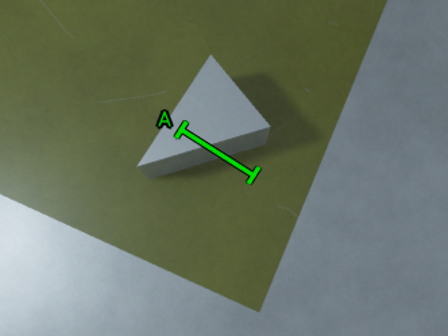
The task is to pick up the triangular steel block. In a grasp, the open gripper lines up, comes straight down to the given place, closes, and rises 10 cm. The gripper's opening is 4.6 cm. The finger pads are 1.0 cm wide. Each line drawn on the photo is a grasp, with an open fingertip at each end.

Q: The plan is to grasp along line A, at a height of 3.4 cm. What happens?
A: A finger hits the triangular steel block on the way in.
